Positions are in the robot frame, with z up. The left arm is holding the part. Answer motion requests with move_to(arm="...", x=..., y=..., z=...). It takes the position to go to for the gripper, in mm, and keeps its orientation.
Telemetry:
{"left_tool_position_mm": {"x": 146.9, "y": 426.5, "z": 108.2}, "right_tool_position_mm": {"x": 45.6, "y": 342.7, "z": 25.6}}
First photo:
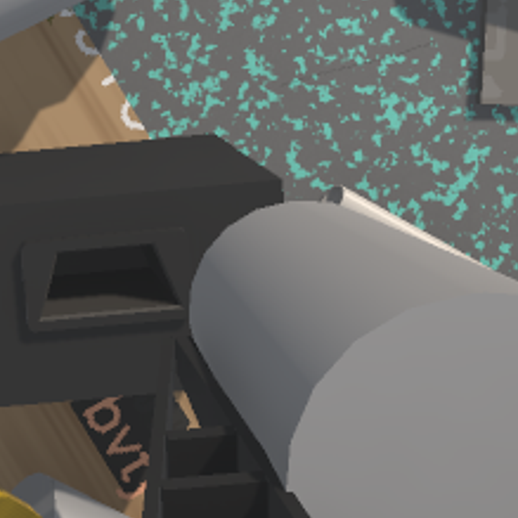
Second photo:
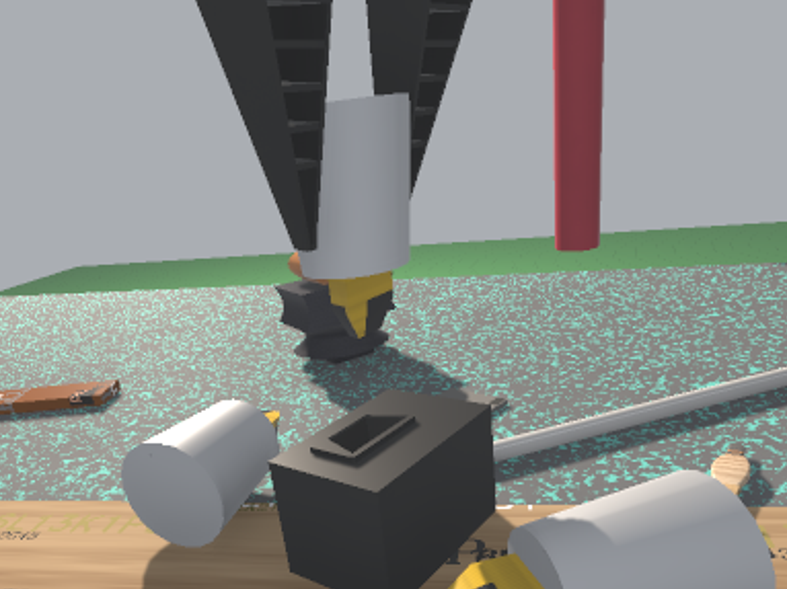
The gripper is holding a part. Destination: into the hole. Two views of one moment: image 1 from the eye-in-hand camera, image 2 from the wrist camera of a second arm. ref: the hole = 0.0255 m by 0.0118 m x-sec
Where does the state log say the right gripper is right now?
{"x": 45.6, "y": 342.7, "z": 25.6}
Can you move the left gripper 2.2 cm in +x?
move_to(arm="left", x=168.9, y=426.5, z=108.2)
